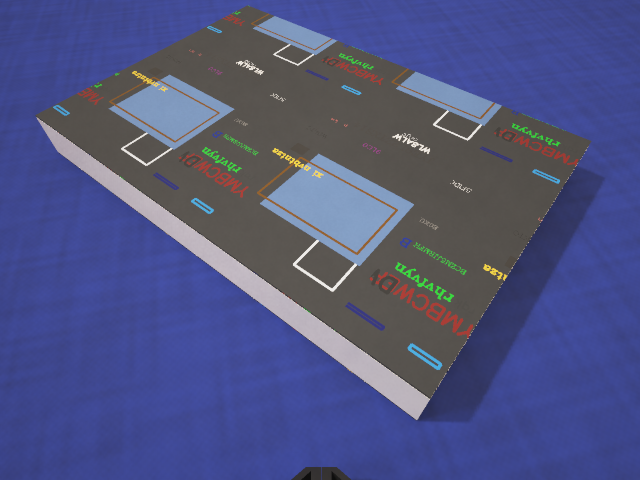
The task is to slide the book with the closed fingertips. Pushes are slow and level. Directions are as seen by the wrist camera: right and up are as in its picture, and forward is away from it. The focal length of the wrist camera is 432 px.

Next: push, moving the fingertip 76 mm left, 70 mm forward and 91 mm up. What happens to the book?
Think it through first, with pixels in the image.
The push goes from (321, 474) to (143, 173).
In the image, it goes mostly up.
The center of mass is at (305, 147). Projected to the push's height, it's at (305, 141).
The push's line passes left of the center of mass.
Pushing up, left of the center of mass, turns it clockwise.
Answer: It slides, and turns clockwise by about 5° (seen from above).

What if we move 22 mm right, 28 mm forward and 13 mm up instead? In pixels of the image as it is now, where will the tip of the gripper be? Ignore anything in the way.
(386, 388)

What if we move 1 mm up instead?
(321, 468)
